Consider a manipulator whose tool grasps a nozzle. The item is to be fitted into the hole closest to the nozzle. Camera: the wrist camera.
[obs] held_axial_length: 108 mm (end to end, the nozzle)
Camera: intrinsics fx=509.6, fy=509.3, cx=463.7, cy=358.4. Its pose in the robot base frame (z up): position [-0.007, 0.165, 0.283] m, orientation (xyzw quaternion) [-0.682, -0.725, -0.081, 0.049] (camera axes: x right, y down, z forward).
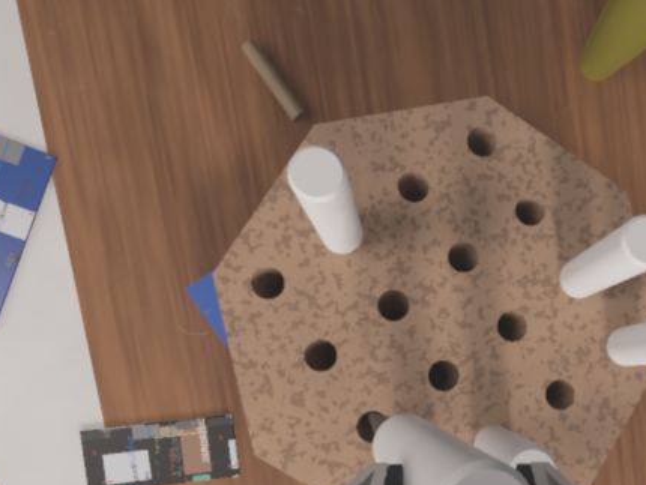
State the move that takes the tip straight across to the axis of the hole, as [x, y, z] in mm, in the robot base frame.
[4.3, 0.1, 0.4]
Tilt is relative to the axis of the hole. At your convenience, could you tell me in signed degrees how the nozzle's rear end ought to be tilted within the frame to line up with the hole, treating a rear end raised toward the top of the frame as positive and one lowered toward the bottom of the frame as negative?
+2°
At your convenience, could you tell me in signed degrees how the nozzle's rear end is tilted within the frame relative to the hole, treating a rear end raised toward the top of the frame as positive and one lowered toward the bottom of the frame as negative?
-2°
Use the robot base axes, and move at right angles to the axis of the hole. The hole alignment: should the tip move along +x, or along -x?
+x
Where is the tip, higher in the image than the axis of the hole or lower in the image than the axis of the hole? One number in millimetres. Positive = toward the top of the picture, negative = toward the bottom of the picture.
4.3
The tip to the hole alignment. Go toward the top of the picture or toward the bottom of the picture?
Down
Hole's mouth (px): (372, 426)
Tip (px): (371, 416)
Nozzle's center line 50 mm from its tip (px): (400, 441)
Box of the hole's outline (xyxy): [356, 410, 388, 443]
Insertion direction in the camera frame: [-0.12, 0.03, 0.99]
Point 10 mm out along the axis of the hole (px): (370, 430)
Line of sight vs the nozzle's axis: 10°
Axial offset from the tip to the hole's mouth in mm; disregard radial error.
Can't tell exactly when looking along the axis: about 0 to 15 mm. A side view would settle it.
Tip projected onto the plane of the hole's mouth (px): (372, 414)
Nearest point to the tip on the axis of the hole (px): (371, 429)
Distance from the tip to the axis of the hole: 4.3 mm
